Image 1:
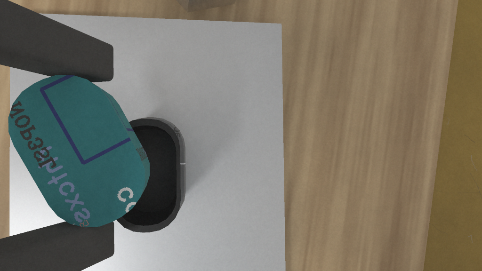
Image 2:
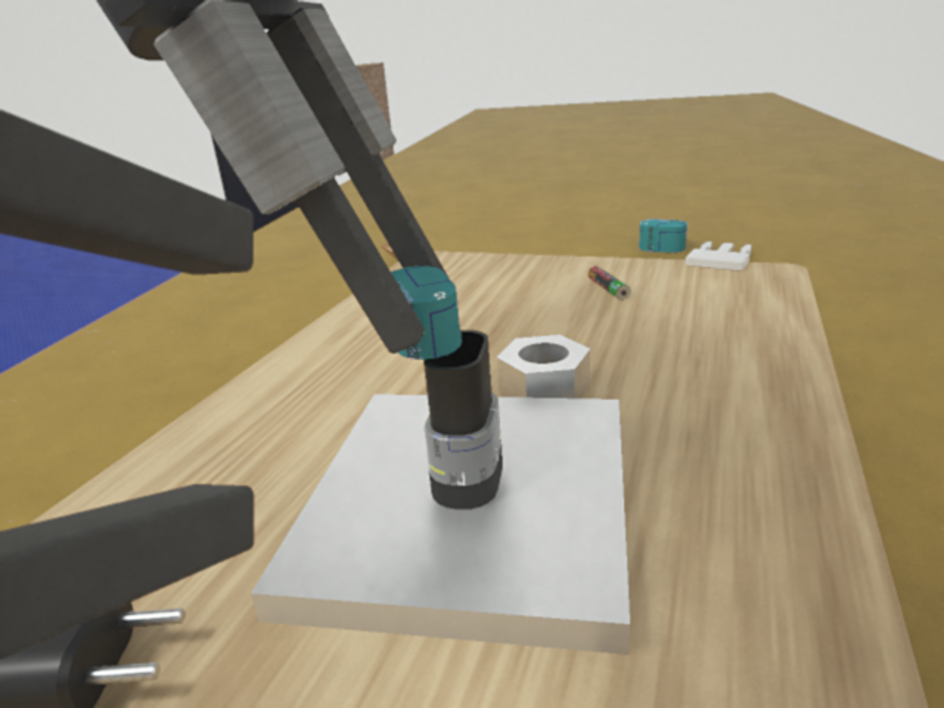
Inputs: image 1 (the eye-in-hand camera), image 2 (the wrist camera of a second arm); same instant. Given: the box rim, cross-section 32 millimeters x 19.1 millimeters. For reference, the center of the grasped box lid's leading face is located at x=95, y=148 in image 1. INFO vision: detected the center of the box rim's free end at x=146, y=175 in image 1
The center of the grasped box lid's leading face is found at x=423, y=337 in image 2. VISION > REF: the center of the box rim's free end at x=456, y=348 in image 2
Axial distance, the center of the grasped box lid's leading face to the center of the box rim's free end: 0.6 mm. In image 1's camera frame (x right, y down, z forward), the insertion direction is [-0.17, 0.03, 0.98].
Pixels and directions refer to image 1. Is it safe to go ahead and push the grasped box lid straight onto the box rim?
No. Roll the grasped box lid 28° clockwise, as seen from its back end. Move the grasped box lid 14 mm right and 8 mm down in the image. Then slide it straight on.

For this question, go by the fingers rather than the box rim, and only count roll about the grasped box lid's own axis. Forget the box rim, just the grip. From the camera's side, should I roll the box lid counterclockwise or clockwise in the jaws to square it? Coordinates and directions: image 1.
clockwise

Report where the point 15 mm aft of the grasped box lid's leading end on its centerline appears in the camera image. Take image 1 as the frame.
x=83, y=150

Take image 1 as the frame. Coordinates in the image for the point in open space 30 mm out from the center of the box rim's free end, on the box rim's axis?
x=136, y=186

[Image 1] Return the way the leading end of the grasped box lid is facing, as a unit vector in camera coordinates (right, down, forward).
[-0.17, 0.00, 0.99]

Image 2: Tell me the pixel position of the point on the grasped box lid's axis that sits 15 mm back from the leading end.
x=418, y=296

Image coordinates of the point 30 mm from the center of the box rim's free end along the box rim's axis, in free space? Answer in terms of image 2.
x=449, y=262

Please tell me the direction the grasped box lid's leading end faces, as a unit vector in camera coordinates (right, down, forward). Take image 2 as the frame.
[0.08, 0.89, 0.45]

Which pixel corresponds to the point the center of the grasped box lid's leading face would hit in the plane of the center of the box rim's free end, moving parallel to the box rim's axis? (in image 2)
x=423, y=338

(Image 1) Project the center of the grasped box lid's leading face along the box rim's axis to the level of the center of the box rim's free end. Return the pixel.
x=96, y=148
